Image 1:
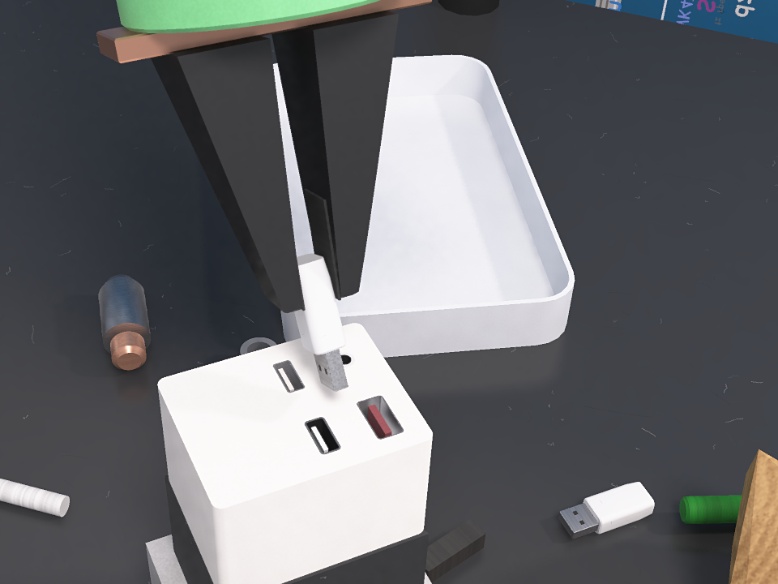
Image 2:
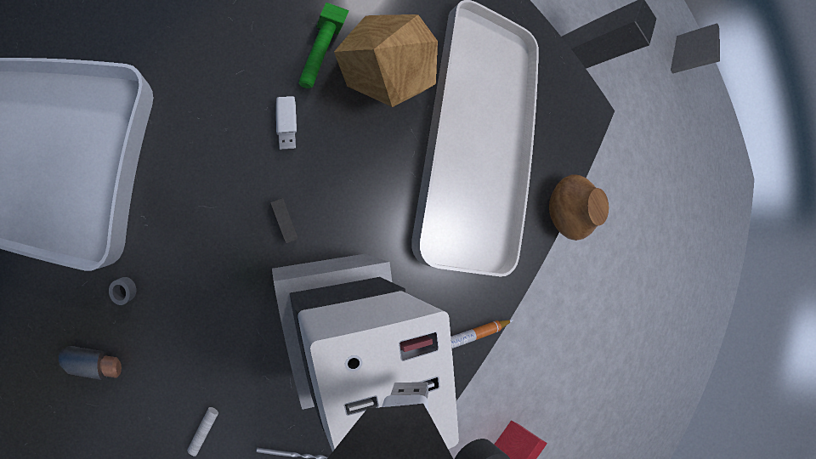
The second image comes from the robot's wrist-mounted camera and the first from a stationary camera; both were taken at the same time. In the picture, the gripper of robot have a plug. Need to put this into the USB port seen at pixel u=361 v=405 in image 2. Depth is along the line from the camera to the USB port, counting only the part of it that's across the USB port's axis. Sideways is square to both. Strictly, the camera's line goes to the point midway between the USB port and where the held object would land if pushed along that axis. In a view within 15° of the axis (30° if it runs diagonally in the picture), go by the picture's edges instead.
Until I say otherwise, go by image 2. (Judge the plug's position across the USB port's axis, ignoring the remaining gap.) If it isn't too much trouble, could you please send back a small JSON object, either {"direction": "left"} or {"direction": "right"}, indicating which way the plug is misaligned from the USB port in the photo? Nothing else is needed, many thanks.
{"direction": "right"}
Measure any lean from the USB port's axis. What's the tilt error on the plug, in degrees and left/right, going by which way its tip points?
29° right
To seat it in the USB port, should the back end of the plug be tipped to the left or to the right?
right
